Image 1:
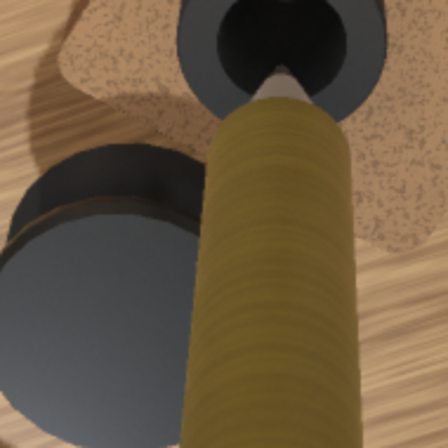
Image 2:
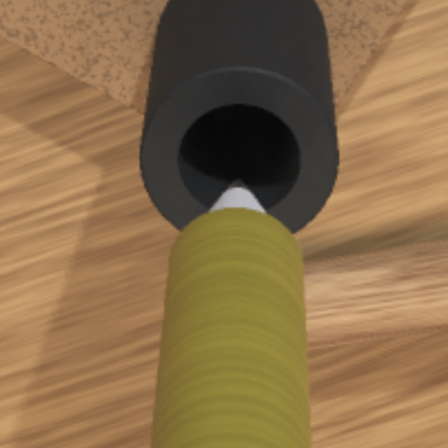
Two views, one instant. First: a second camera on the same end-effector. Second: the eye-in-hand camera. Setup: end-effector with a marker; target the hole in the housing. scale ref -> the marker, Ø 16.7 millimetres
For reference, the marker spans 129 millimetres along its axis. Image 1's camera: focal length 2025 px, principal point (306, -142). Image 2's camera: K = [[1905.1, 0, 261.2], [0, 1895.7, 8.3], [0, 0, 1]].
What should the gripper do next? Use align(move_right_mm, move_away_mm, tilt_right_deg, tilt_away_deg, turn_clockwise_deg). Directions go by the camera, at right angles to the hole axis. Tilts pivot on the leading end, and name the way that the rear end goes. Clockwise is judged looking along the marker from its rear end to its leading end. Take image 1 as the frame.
align(-0.1, 0.0, 0, 0, 0)
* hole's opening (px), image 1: (281, 44)
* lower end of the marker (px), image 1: (281, 71)
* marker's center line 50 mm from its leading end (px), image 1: (276, 279)
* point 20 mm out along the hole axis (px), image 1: (279, 112)
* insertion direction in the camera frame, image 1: [0.00, -0.33, 0.94]
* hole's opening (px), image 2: (239, 160)
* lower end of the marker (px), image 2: (238, 185)
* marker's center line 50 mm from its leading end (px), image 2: (232, 376)
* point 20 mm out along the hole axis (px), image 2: (237, 224)
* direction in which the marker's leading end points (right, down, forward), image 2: [0.00, -0.33, 0.94]
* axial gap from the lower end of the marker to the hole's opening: 8 mm
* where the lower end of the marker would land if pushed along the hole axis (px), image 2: (238, 160)
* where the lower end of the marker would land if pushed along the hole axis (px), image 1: (282, 44)
